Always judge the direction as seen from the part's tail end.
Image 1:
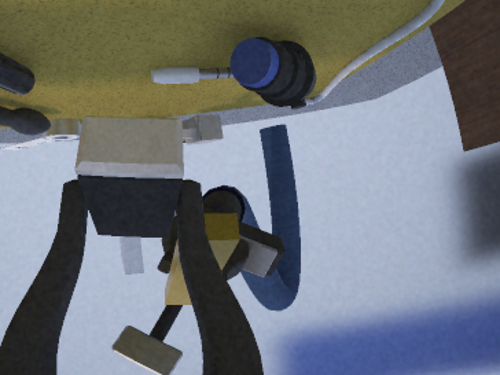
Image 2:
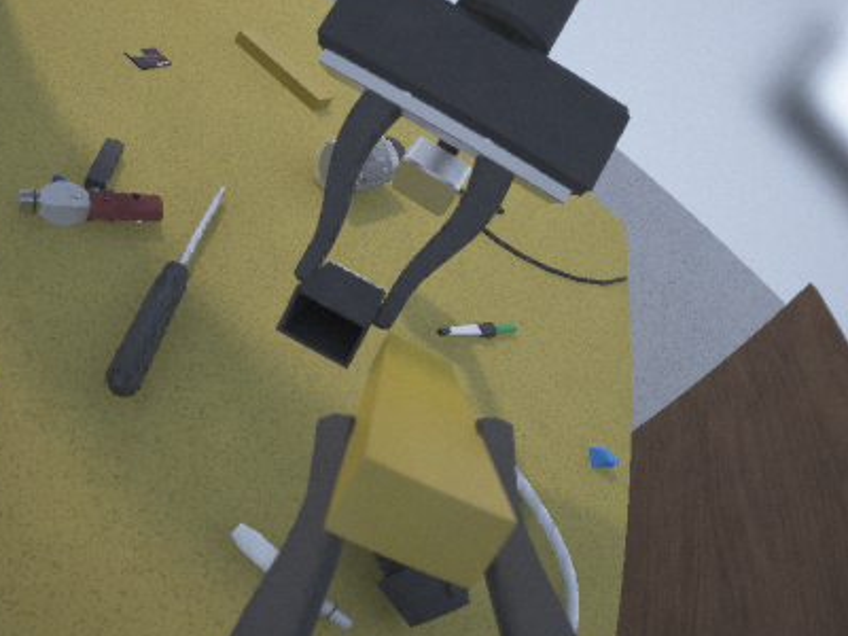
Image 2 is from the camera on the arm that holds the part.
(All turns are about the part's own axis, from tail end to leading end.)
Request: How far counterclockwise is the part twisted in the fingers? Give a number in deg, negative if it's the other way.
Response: -26.5
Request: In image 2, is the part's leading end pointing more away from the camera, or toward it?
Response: away
